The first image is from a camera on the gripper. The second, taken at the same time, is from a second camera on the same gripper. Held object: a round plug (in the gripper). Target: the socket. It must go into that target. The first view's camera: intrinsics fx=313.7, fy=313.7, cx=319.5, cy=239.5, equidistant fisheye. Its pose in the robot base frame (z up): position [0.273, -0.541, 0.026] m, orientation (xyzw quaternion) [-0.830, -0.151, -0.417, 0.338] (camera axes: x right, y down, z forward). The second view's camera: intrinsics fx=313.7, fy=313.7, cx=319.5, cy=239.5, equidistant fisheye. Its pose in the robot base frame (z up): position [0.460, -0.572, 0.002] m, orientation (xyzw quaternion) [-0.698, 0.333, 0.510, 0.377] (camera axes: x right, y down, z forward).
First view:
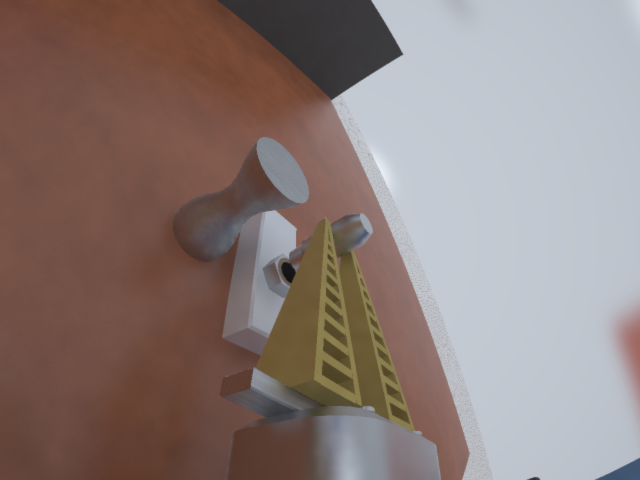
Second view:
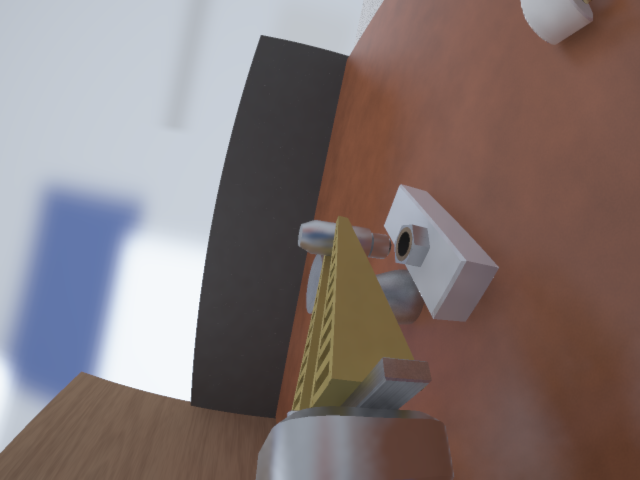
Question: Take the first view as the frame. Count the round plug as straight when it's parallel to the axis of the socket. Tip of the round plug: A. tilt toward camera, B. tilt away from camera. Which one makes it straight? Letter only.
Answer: A

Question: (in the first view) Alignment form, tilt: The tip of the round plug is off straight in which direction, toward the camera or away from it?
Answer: The tip is off straight by 3° away from the camera.

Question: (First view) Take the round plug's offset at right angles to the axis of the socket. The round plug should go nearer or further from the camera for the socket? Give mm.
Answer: Further, 2.5 mm.

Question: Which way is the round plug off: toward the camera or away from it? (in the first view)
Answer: Toward the camera, 2.5 mm.

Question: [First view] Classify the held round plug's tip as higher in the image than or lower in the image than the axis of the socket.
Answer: higher
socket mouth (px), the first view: [289, 272]
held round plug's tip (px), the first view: [294, 262]
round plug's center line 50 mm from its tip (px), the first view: [363, 225]
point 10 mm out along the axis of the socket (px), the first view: [301, 266]
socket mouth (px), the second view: [403, 244]
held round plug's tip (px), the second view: [387, 247]
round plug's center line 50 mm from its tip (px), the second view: [303, 235]
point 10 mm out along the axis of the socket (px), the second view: [388, 240]
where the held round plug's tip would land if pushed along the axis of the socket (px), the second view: [400, 249]
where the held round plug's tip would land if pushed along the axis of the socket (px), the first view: [284, 267]

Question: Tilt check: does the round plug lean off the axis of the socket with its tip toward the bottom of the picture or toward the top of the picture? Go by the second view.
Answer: up

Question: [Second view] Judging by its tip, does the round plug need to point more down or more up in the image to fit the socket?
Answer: down
